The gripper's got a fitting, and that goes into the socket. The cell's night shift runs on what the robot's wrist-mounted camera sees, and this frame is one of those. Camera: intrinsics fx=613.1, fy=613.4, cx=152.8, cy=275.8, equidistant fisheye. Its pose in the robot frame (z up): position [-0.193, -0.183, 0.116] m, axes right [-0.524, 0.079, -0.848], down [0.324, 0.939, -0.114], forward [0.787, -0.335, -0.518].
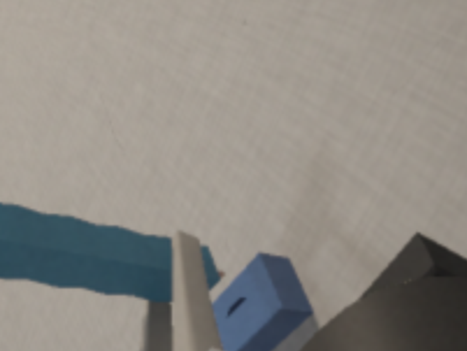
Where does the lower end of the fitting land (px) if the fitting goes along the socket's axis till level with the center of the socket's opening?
(259, 285)
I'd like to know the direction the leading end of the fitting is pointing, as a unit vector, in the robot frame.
[0.04, 0.02, -1.00]
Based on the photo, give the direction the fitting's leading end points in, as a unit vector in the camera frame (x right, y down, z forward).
[0.82, 0.14, 0.55]
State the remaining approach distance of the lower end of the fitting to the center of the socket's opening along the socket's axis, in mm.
13.7 mm
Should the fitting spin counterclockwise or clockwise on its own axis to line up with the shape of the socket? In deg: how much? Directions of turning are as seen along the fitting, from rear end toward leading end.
Can't tell exactly from this view: somewhere between 8.0 degrees clockwise and 23.0 degrees counterclockwise. A closer look or another angle would help.
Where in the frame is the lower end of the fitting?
(218, 279)
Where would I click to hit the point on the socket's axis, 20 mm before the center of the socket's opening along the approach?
(173, 299)
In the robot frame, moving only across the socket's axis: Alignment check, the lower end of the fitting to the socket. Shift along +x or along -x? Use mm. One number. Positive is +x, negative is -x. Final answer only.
10.6
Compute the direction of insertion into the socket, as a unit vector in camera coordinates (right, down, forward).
[0.85, 0.11, 0.52]
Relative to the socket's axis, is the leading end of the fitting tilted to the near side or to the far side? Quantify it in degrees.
2.0 degrees to the far side
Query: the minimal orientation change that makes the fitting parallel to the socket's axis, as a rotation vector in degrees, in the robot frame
[-1, 3, 0]
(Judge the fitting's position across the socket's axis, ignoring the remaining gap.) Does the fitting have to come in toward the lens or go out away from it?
out
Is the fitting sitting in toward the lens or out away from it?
in
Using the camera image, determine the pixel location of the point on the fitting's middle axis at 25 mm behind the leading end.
(132, 264)
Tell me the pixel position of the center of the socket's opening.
(235, 305)
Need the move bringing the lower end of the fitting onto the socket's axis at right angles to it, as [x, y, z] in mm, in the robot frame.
[10.6, 2.2, 0.0]
